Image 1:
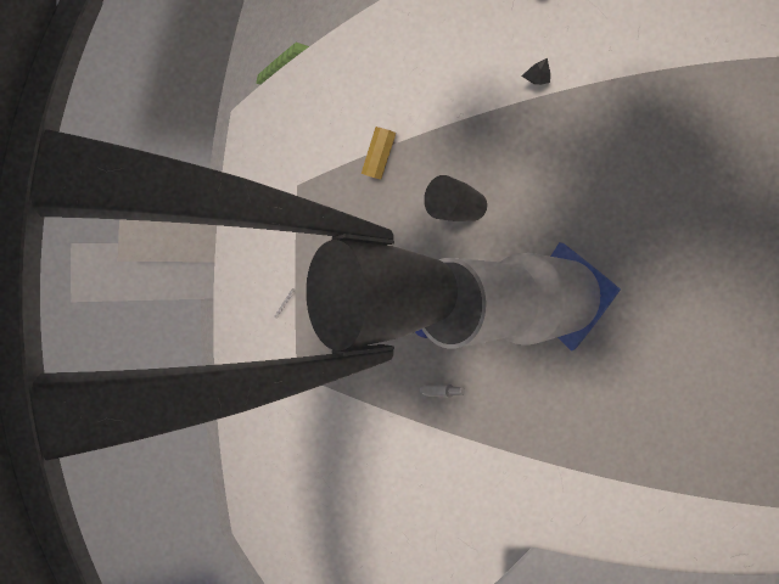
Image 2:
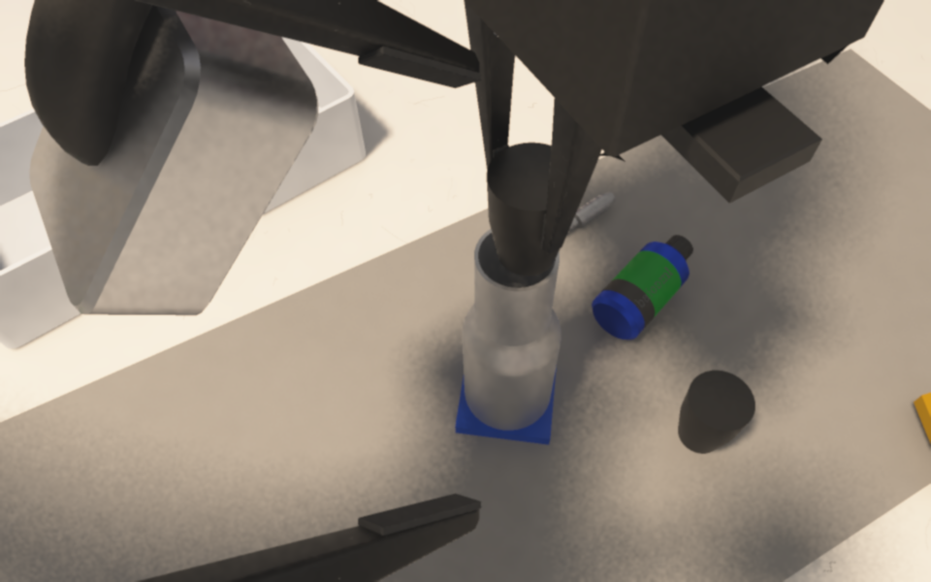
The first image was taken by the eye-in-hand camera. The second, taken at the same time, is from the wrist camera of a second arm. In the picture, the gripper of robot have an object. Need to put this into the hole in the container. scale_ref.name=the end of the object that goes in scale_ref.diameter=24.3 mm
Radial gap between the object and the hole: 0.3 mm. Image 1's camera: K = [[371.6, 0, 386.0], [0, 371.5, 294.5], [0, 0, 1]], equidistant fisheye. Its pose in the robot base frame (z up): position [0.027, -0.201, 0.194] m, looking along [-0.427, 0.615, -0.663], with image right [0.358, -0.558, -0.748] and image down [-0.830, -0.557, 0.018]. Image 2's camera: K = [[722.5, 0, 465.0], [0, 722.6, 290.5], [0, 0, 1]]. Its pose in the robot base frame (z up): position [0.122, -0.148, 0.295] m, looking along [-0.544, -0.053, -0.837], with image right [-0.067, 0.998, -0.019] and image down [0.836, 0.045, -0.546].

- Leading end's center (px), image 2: (526, 252)
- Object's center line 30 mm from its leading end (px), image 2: (532, 186)
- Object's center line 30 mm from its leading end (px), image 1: (347, 294)
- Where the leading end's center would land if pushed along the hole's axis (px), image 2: (525, 262)
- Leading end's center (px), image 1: (433, 290)
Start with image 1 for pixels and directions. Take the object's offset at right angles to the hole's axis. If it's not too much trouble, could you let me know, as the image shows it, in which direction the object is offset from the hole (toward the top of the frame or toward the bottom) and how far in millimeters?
Toward the top of the frame, 3.9 mm
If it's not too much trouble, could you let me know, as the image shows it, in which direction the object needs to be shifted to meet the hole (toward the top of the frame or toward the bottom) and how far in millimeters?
Toward the bottom of the frame, 3.9 mm
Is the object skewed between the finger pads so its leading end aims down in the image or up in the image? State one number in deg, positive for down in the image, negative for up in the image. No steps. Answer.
-2
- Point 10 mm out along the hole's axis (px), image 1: (425, 304)
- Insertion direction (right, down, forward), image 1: [0.75, -0.02, 0.66]
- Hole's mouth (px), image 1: (447, 303)
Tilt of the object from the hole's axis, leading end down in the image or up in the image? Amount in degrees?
Up, 1°
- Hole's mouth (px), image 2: (516, 255)
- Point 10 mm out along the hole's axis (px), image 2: (518, 236)
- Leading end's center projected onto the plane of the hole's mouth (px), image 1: (445, 290)
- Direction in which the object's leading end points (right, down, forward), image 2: [0.02, 0.57, 0.82]
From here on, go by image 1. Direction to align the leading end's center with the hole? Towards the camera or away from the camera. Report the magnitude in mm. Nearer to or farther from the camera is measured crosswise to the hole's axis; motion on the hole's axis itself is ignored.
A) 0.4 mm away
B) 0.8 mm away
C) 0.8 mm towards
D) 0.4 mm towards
C
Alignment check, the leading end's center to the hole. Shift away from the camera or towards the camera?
Towards
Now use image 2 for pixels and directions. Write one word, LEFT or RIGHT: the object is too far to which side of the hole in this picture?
RIGHT
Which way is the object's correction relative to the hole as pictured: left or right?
Left
